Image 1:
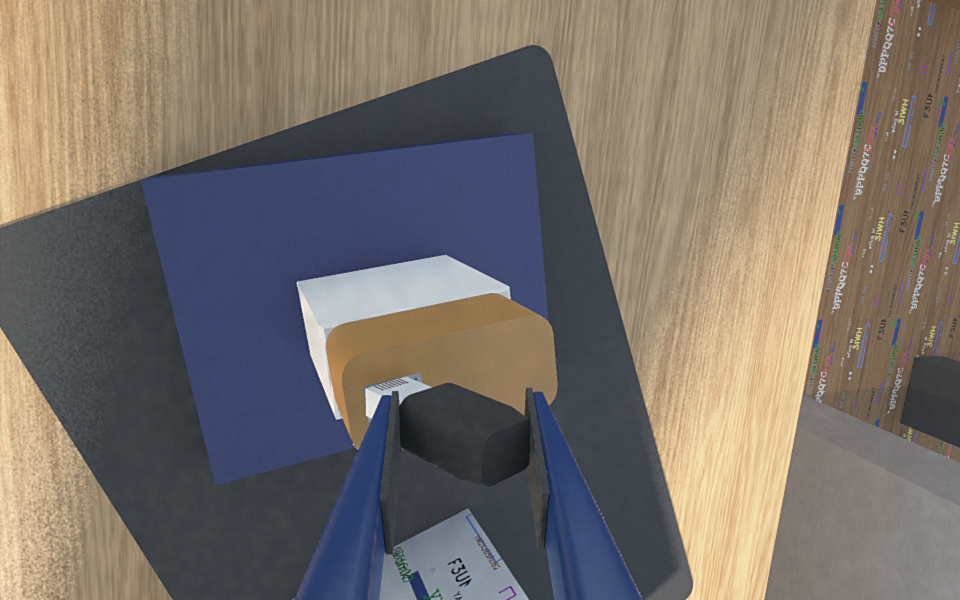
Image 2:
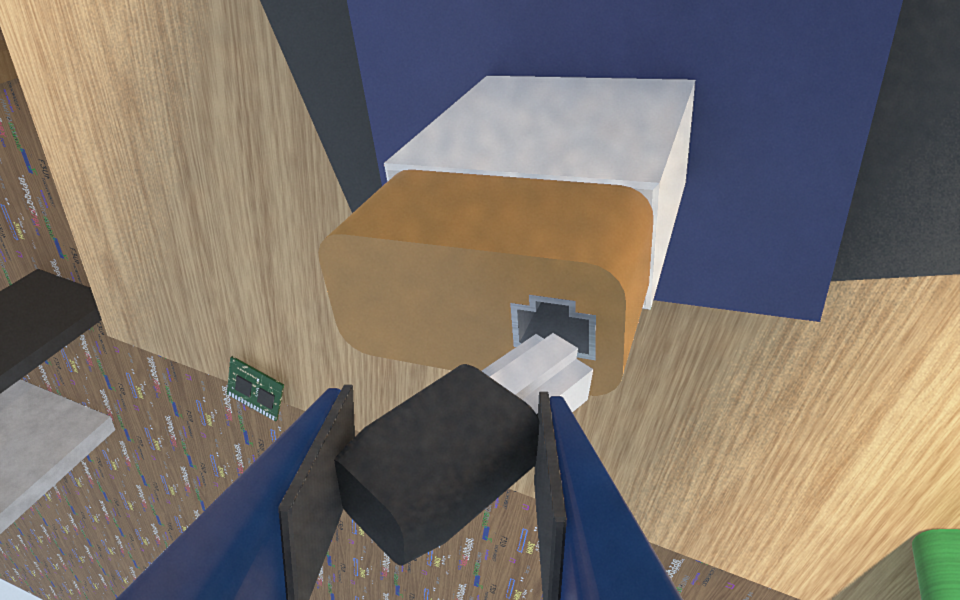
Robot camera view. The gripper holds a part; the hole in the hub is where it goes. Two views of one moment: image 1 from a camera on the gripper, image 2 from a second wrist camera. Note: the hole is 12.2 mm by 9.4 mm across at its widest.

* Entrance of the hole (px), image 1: (394, 397)
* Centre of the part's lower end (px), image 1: (385, 395)
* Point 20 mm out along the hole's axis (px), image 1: (416, 430)
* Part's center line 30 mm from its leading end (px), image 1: (475, 436)
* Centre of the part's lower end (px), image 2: (562, 365)
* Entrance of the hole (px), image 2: (553, 331)
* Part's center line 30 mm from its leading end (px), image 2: (422, 470)
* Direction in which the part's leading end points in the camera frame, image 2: [0.70, -0.41, 0.59]
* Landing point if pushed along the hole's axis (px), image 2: (569, 348)
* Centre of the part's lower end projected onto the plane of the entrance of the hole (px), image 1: (381, 388)
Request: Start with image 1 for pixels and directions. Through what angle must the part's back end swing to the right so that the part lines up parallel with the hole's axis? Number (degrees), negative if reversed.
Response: -24
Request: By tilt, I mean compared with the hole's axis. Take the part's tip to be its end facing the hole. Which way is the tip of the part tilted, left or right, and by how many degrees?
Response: Left, 24 degrees
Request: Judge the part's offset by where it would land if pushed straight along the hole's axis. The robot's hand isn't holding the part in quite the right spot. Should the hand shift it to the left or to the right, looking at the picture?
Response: It should shift it to the right.
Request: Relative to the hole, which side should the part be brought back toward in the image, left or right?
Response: Right
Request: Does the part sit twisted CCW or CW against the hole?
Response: It sits twisted 7° CW.
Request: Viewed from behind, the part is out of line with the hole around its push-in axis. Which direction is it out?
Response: Clockwise
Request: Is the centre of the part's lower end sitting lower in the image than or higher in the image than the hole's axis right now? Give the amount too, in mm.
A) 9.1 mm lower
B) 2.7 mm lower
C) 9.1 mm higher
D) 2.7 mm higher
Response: D
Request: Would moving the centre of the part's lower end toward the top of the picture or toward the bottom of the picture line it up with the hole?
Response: Down
